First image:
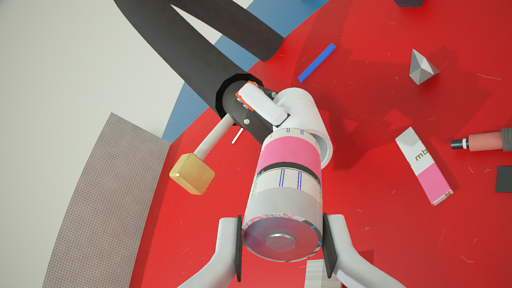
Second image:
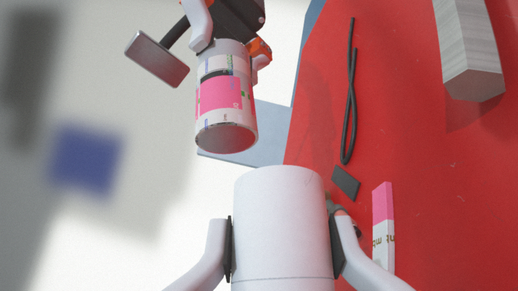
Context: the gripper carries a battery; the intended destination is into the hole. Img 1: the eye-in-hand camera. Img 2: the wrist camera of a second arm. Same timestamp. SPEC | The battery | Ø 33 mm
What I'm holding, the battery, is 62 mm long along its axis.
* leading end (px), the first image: (291, 152)
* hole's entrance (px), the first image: (304, 153)
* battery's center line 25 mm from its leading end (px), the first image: (287, 181)
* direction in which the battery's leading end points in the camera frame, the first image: [0.16, -0.54, 0.82]
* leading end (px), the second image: (226, 140)
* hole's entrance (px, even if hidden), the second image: (278, 187)
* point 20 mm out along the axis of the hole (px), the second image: (276, 151)
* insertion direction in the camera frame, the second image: [0.01, 0.81, -0.58]
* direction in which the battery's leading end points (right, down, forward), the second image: [0.10, 0.88, -0.47]
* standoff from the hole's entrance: 2.85 cm
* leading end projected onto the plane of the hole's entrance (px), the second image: (223, 190)
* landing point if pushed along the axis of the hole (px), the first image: (286, 127)
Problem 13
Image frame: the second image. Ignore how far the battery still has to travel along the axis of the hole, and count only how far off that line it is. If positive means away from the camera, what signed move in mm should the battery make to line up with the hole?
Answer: -3.6 mm
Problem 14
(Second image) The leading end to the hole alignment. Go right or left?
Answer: right
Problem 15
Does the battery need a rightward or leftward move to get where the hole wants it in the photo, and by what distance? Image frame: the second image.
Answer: Rightward, 25.1 mm
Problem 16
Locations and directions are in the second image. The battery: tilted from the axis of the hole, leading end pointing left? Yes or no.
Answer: no
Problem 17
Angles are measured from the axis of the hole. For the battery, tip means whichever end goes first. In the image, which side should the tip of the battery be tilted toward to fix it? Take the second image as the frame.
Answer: Left
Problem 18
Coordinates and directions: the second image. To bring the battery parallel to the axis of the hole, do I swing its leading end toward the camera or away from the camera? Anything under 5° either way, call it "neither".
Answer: toward
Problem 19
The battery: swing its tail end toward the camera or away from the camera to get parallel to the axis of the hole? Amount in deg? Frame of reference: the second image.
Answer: 7° away
